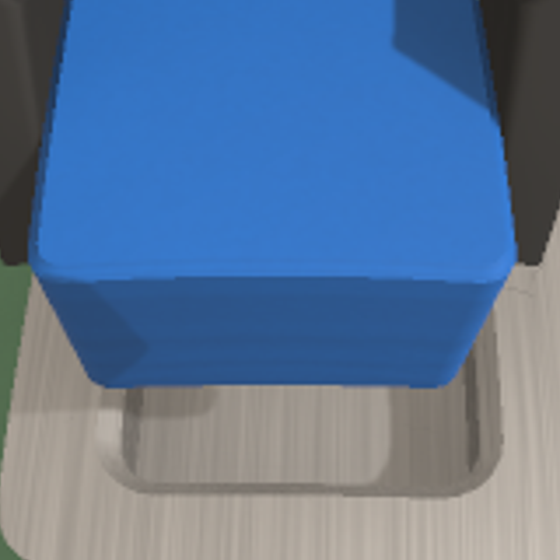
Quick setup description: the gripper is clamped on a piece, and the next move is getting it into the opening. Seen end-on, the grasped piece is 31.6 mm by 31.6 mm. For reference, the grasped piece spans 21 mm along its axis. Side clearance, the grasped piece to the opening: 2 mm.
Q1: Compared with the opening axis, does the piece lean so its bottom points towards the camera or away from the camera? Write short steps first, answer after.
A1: If it were straight, the piece would be seen about 38° from end-on
It's seen about 32° from end-on
Its top leans 38 - 32 = 6° towards the camera, so its bottom points away from the camera
=> Away
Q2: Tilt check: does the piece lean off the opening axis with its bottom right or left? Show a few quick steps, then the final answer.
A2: Bottom at x=271, y=229
20 mm back along its center line: x=271, y=85
If it were straight, that would be at x=253, y=65
The difference has a component of 16.7 px right
At about 14.41 px/mm, that's 16.7 / 14.41 = 1.2 mm
Its top leans asin(1.2 / 20) = 3° that way, so its bottom points left
=> Left
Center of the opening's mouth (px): x=300, y=316
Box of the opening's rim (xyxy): [111, 191, 484, 480]
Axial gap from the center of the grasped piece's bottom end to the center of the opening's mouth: 13.4 mm
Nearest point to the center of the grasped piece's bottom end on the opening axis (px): x=295, y=237
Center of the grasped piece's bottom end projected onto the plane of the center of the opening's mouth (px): x=280, y=309
